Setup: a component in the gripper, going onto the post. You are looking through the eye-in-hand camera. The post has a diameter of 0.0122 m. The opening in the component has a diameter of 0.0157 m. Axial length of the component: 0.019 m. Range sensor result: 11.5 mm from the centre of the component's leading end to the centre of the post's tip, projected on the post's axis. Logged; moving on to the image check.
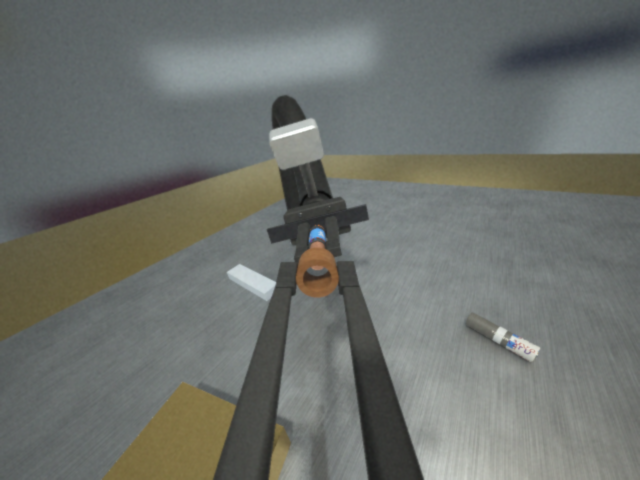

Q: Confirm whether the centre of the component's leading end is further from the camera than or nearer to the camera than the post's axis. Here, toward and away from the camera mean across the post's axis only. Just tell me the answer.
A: Nearer
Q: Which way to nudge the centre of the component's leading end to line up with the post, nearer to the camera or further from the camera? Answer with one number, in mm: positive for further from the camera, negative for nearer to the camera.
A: +4
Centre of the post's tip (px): [317, 262]
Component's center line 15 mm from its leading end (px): [317, 275]
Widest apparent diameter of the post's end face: 15 px
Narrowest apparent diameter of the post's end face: 14 px
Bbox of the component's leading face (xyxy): [298, 247, 335, 280]
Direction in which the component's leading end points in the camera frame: [-0.01, -0.30, 0.95]
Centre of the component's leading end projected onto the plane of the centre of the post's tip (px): [317, 257]
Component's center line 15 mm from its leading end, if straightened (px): [317, 275]
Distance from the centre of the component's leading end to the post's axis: 4 mm
